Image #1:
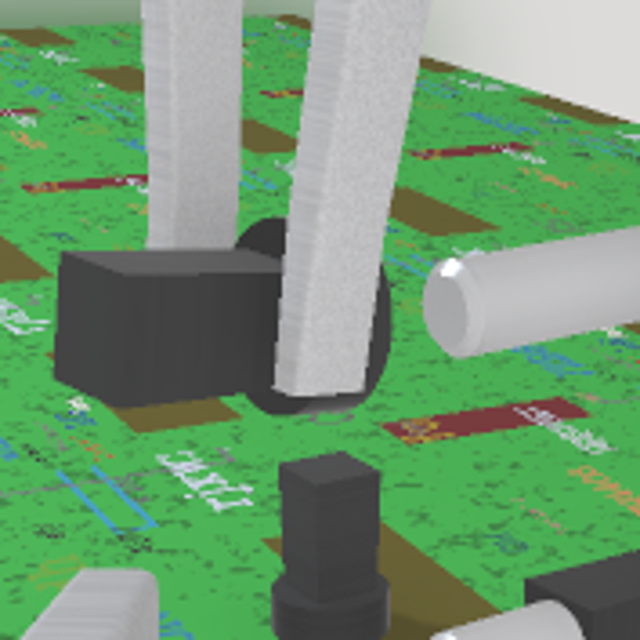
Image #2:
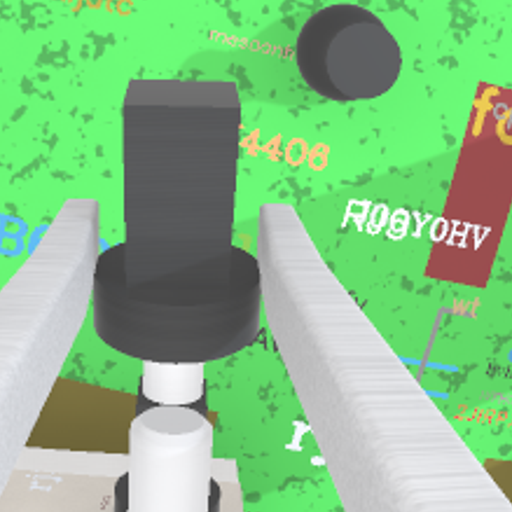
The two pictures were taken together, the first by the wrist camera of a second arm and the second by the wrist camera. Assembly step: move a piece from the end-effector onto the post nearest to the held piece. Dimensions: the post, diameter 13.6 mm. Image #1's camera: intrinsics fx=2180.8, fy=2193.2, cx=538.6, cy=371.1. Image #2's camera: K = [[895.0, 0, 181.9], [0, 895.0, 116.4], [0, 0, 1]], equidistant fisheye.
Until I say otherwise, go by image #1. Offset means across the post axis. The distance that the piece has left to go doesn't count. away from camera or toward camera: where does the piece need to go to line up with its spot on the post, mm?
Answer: away from camera, 1 mm
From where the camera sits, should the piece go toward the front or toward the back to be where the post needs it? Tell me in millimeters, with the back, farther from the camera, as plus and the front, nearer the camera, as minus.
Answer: +1 mm
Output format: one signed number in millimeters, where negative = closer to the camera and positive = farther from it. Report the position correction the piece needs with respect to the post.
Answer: 1
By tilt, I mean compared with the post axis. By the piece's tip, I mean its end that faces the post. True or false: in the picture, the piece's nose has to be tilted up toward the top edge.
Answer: True
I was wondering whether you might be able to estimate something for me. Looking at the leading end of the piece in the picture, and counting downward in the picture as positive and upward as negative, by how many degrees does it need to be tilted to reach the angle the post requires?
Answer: -6°
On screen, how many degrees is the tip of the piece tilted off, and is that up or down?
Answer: 6°, down
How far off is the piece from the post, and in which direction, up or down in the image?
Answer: 2 mm up
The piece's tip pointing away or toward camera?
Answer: away
